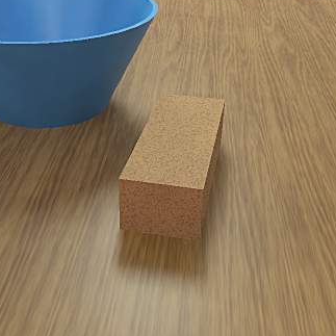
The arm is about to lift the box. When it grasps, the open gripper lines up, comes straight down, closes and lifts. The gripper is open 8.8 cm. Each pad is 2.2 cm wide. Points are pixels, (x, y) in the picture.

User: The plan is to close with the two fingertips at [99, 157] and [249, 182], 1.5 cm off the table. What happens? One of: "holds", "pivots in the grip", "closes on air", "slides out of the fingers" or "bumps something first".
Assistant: holds
